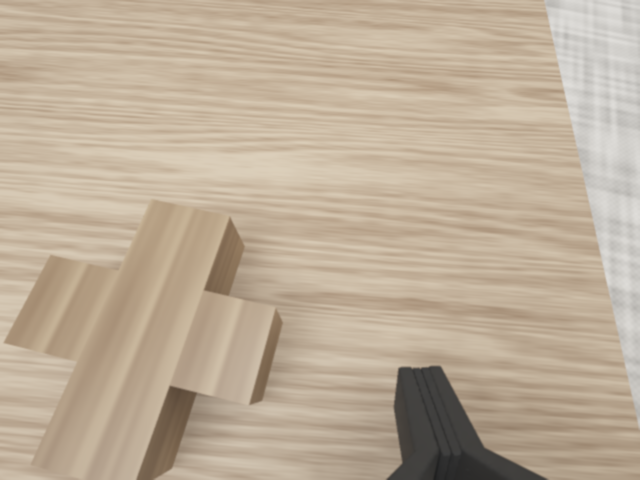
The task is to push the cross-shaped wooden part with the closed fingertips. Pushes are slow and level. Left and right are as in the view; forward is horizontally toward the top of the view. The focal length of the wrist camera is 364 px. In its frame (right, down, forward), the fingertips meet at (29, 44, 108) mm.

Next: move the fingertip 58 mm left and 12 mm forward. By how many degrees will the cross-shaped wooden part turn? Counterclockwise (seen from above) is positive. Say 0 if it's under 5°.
0

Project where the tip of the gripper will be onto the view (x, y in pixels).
(224, 345)
